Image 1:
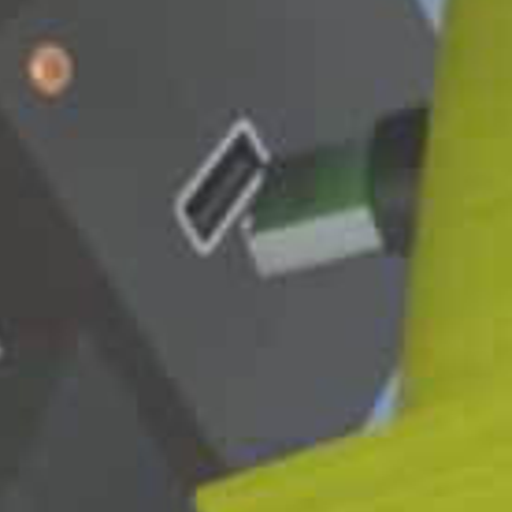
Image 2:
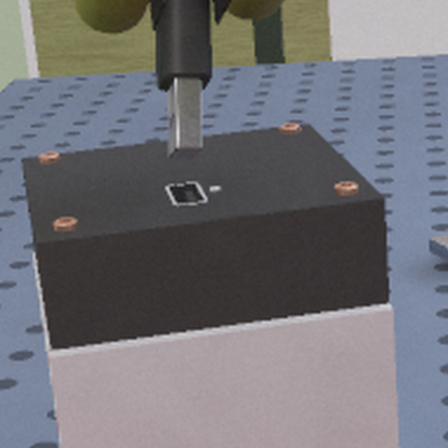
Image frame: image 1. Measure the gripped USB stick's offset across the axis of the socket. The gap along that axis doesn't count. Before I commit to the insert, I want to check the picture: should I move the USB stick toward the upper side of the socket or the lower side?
Move it toward the upper side in the picture.

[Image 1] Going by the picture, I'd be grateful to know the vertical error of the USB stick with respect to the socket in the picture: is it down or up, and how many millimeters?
Down, 4 mm

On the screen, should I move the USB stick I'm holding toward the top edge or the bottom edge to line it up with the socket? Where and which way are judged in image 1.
top

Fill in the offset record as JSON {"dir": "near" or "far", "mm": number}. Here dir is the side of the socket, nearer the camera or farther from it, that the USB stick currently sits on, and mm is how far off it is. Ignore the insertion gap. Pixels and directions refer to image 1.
{"dir": "near", "mm": 5}

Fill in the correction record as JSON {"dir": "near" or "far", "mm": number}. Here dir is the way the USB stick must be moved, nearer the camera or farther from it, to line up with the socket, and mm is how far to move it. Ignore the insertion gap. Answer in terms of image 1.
{"dir": "far", "mm": 5}

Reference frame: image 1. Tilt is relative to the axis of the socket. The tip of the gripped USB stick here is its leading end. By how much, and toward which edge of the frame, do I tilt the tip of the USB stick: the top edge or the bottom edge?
6° toward the top edge

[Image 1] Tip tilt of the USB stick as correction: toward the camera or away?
As correction, the tip should be tilted 22° away from the camera.
